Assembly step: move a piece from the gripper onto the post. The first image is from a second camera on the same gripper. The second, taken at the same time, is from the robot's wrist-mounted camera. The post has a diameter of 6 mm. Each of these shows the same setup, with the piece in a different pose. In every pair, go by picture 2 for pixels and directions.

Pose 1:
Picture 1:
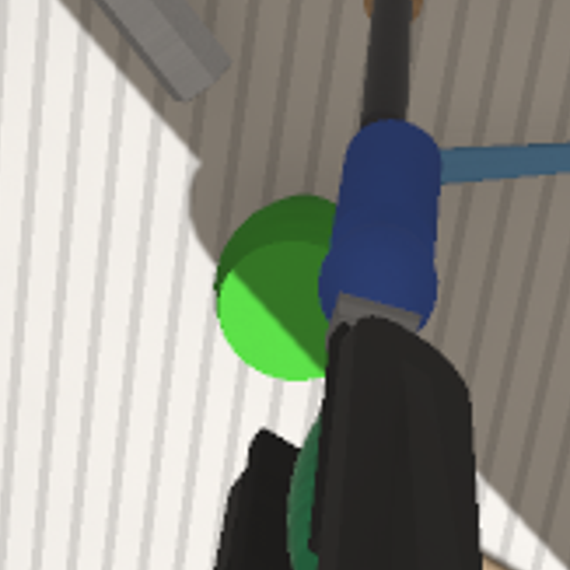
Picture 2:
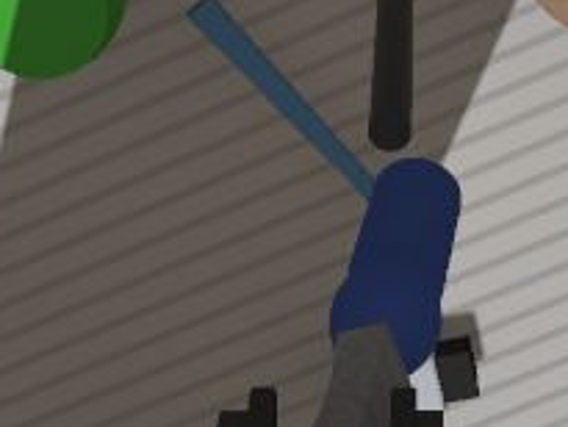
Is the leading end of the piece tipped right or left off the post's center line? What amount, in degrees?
7 deg right
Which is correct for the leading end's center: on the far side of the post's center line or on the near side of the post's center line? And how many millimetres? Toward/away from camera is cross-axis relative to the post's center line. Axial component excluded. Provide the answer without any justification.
0.7 mm to the near side
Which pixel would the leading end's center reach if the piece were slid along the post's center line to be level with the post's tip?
(417, 131)

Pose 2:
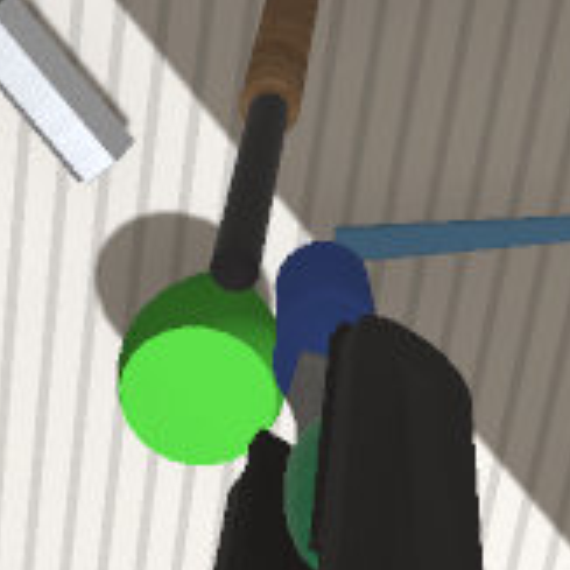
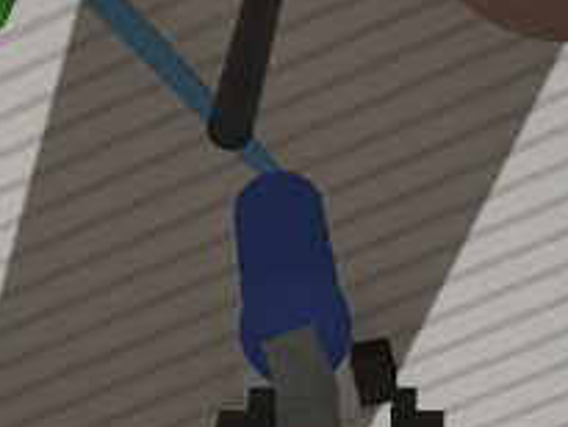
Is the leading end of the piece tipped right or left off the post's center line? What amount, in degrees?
8 deg left
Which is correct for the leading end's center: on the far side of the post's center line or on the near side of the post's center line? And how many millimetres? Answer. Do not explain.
7.2 mm to the far side
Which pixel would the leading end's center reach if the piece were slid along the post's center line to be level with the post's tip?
(280, 195)

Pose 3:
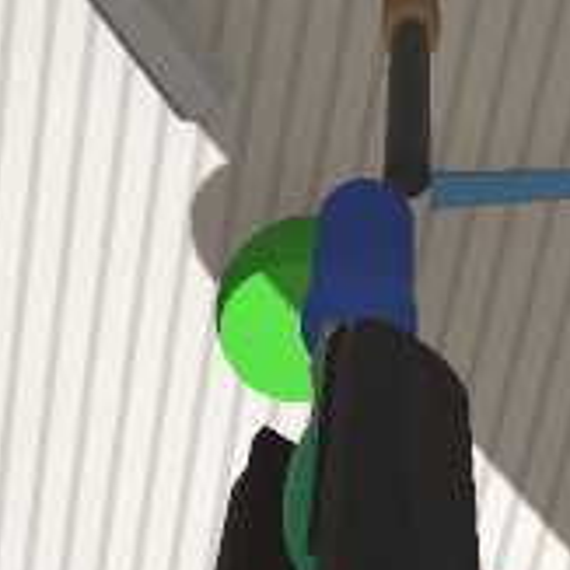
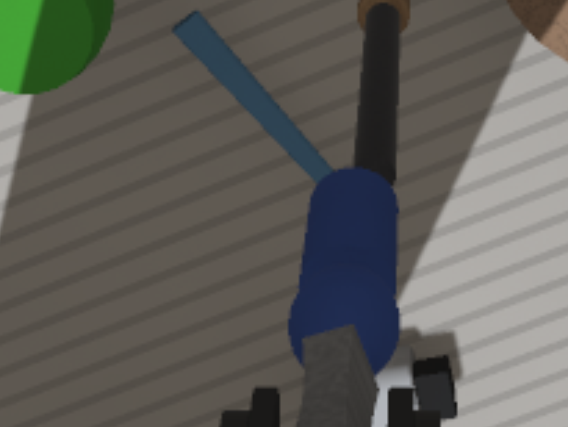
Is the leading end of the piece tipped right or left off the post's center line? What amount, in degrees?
0 deg
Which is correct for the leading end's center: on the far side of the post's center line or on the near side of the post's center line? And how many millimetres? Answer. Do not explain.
4.1 mm to the near side
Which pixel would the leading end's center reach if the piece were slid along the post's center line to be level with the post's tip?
(358, 151)

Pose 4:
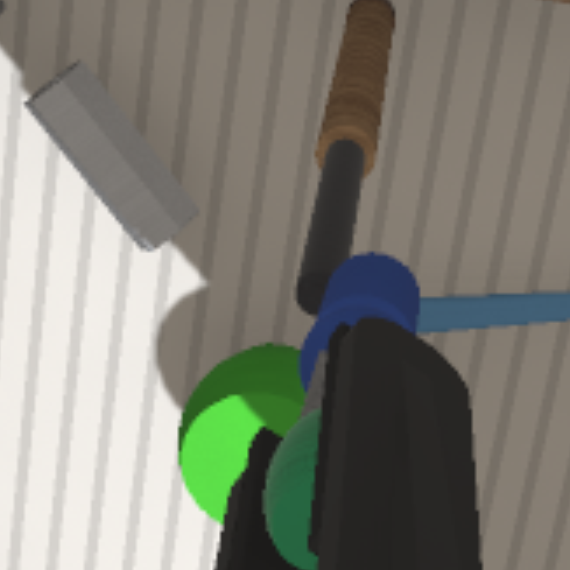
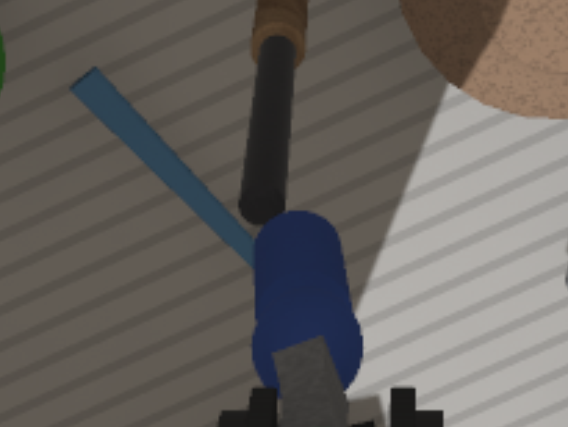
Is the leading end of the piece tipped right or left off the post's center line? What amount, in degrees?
3 deg left
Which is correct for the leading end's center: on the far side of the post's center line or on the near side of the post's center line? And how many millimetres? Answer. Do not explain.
4.5 mm to the far side
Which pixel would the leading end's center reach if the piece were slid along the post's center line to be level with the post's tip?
(297, 243)

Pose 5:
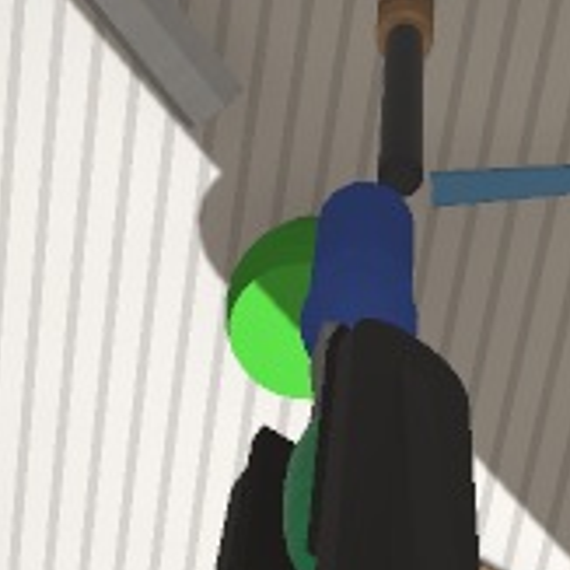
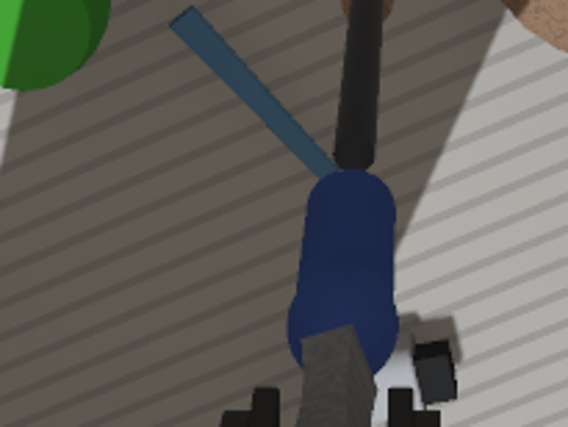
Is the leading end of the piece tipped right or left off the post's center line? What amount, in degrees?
0 deg
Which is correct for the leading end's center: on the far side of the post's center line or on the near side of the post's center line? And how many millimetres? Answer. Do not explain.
5.1 mm to the near side
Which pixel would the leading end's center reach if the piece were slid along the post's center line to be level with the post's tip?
(358, 126)

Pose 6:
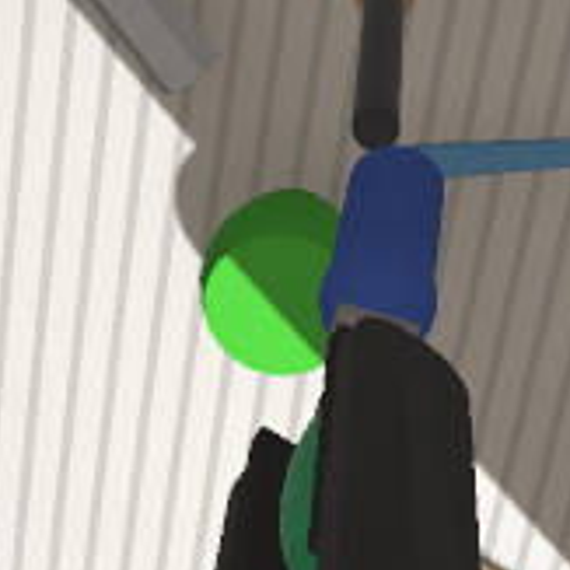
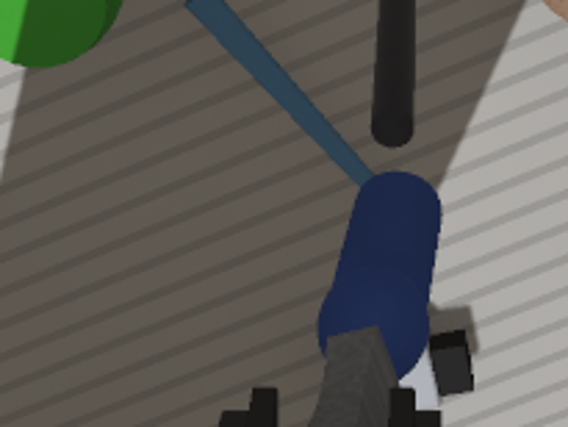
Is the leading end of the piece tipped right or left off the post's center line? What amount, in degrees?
5 deg right
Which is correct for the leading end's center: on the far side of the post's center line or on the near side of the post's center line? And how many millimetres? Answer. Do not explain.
2.7 mm to the far side
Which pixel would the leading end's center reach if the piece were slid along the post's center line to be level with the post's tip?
(400, 150)
